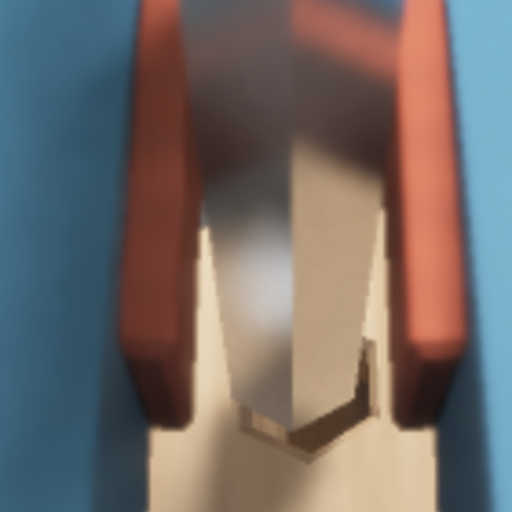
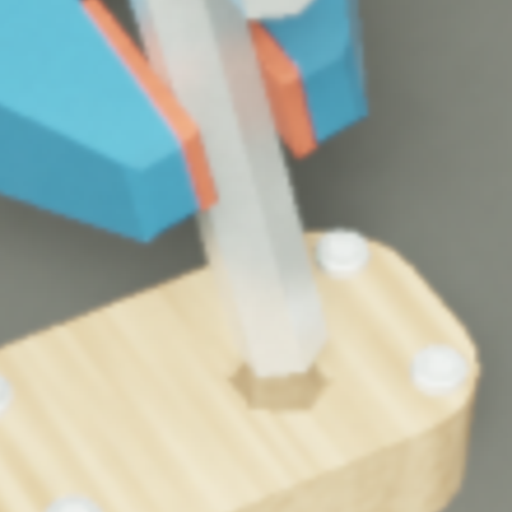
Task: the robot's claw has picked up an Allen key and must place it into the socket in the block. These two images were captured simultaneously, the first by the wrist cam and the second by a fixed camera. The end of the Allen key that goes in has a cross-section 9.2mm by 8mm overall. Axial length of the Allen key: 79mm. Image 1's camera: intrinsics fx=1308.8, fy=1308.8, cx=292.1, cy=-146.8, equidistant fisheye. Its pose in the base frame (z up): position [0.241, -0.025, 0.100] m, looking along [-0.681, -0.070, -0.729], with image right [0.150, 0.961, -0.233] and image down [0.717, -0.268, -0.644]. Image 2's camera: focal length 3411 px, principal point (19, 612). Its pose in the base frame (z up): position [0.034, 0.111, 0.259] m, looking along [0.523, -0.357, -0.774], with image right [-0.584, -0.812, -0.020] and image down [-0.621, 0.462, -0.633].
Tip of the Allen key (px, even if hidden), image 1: (292, 368)
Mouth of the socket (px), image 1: (307, 386)
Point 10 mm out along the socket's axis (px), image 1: (272, 339)
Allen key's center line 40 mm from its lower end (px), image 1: (292, 48)
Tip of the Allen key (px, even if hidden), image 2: (282, 344)
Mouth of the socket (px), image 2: (279, 373)
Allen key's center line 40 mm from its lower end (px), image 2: (206, 71)
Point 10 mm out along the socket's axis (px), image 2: (284, 302)
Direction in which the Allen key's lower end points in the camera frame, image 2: [0.23, 0.54, 0.81]
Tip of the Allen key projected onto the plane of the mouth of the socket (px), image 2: (280, 373)
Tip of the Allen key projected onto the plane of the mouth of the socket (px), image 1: (306, 386)
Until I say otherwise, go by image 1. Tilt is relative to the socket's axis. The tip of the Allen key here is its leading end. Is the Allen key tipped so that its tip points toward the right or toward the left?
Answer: Its tip points toward the left.
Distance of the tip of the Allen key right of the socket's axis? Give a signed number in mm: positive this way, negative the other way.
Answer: -0.1
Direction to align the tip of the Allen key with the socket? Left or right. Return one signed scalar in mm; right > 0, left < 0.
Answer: +0.1
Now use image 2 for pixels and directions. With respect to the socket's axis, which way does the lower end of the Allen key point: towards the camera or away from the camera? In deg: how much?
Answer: Away, 7 degrees
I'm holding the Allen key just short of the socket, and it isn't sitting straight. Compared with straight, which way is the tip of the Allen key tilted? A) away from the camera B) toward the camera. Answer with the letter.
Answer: A
